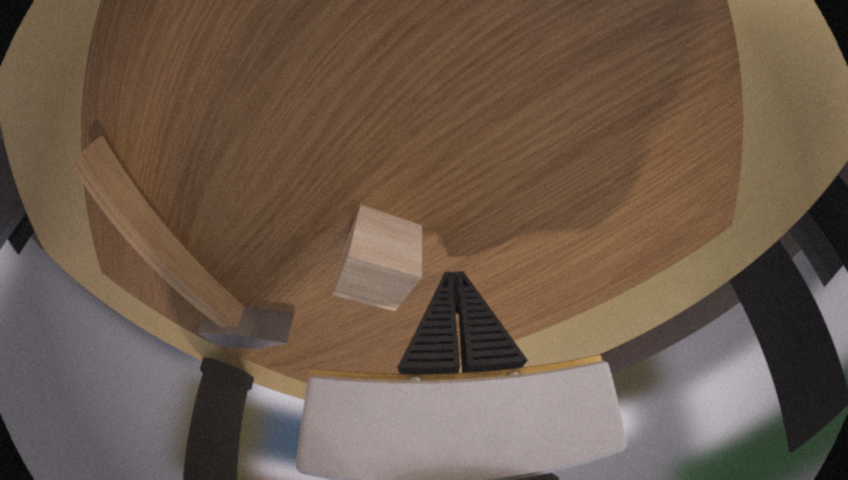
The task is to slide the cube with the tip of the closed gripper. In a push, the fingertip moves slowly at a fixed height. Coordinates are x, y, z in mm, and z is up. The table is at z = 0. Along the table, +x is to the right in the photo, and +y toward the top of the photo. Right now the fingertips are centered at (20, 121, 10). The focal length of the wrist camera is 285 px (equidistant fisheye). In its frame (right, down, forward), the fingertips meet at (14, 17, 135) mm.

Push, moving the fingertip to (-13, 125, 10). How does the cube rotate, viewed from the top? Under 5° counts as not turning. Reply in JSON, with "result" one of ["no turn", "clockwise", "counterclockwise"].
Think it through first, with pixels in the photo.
The push goes from (453, 276) to (385, 271).
In the photo, it goes mostly left.
The center of mass is at (377, 259). Projected to the push's height, it's at (378, 253).
The push's line passes below the center of mass.
Pushing left, below the center of mass, turns it clockwise.
Answer: {"result": "clockwise"}
